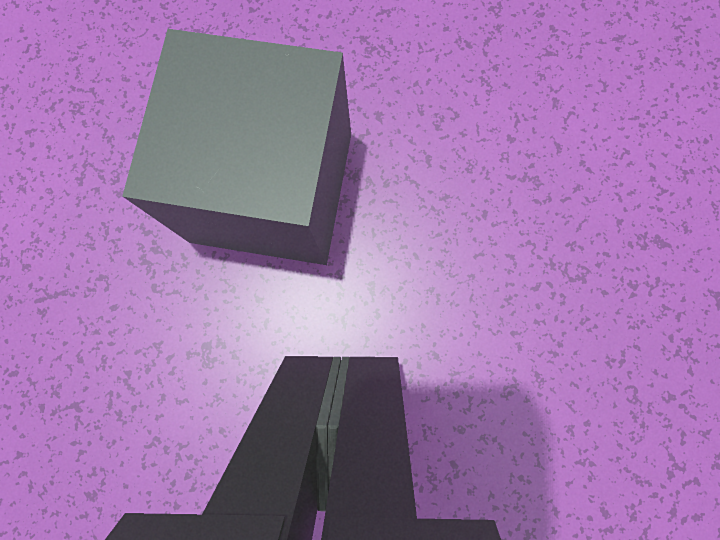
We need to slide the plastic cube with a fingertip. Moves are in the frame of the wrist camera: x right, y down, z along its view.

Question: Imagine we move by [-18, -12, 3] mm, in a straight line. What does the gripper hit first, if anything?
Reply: Nothing
